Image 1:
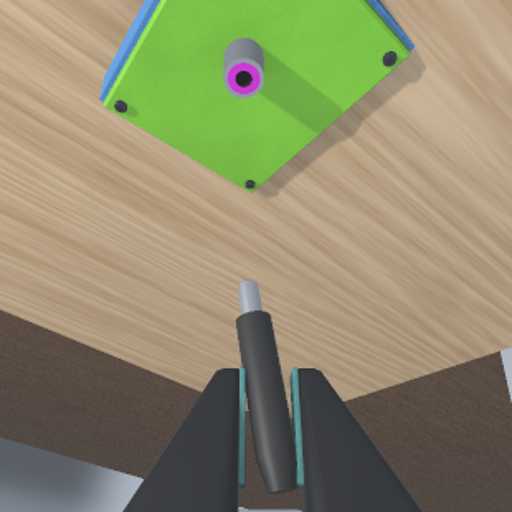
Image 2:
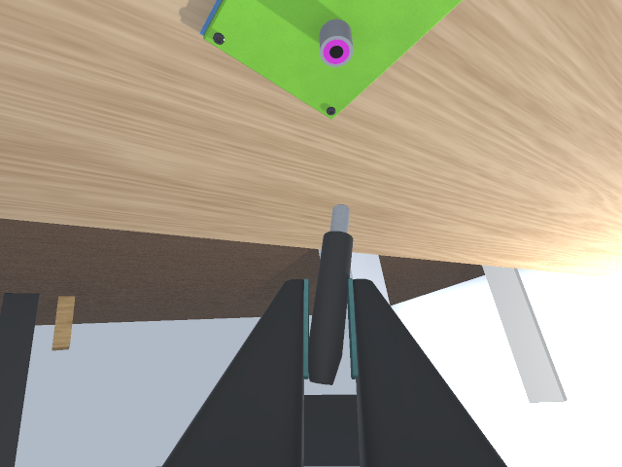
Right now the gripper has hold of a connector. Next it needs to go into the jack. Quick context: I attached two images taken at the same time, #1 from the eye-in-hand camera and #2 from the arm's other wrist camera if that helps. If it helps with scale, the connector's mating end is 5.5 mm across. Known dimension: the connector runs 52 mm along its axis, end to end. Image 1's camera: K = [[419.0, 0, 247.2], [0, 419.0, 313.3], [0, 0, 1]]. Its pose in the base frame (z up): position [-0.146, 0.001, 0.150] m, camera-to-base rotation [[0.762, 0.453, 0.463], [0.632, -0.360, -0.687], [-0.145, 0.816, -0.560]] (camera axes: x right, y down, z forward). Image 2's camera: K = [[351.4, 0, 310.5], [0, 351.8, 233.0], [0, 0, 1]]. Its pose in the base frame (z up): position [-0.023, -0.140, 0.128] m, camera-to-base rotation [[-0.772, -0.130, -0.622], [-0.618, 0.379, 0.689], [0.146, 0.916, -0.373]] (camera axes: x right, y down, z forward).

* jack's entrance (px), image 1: (243, 79)
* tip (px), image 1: (247, 283)
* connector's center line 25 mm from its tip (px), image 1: (262, 371)
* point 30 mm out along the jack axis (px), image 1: (243, 137)
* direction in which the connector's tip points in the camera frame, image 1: [-0.14, -0.87, 0.48]
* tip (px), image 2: (341, 207)
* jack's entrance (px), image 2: (336, 52)
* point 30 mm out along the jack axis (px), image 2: (339, 99)
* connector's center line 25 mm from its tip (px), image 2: (333, 281)
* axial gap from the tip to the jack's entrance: 83 mm
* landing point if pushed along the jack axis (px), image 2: (333, 45)
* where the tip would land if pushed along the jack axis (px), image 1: (247, 86)
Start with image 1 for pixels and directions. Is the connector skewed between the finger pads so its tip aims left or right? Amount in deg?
8 degrees left
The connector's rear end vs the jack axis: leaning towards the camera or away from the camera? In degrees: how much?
1 degree towards
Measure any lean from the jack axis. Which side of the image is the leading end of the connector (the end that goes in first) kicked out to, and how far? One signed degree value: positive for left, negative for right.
8°
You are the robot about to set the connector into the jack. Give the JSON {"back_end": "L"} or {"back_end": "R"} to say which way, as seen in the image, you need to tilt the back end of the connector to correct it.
{"back_end": "L"}
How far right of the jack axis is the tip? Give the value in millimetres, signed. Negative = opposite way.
1
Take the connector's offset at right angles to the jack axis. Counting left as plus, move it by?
1 mm
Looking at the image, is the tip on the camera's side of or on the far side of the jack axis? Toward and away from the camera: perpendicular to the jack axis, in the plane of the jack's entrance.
far side
